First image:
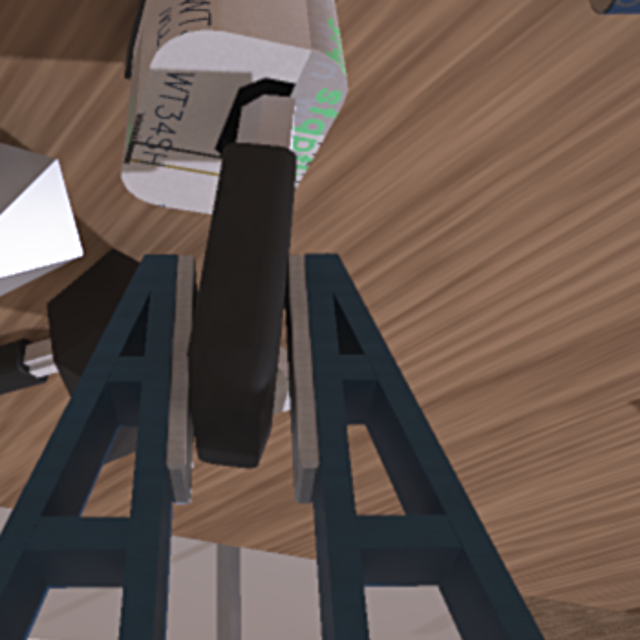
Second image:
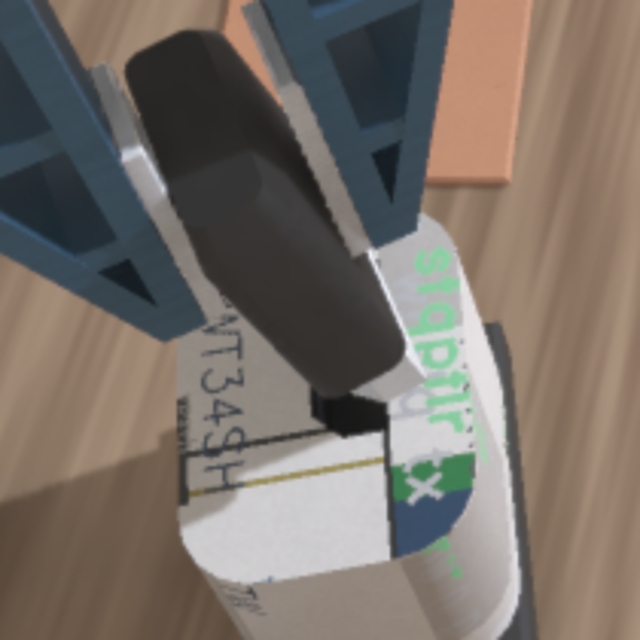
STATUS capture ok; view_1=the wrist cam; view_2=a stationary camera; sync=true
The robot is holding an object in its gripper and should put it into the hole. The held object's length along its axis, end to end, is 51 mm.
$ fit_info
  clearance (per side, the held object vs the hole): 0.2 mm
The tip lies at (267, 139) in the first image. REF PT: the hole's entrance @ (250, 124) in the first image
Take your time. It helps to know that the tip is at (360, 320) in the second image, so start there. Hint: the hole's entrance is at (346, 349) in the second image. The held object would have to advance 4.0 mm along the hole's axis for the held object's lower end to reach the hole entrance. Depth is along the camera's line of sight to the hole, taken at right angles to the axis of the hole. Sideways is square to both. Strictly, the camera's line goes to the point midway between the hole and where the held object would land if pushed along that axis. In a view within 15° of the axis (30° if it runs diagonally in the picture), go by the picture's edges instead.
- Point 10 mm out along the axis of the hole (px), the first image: (252, 168)
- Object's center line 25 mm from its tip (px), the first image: (250, 267)
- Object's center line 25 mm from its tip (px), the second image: (284, 232)
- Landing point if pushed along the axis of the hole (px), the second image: (367, 337)
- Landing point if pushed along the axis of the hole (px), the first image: (266, 122)
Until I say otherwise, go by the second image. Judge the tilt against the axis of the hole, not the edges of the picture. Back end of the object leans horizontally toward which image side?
Left
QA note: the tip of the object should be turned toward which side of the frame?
Left
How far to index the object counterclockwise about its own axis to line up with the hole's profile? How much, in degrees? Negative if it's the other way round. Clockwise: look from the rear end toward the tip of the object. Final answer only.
-16.7
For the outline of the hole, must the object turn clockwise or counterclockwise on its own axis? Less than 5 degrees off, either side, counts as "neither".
Clockwise
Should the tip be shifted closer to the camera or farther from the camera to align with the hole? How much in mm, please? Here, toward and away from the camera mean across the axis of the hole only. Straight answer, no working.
0.4 mm closer
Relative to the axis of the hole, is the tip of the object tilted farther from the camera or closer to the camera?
Farther
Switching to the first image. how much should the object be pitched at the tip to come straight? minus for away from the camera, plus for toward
-1.7°
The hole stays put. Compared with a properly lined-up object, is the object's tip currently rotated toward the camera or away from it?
The tip is rotated 1.7° toward the camera.
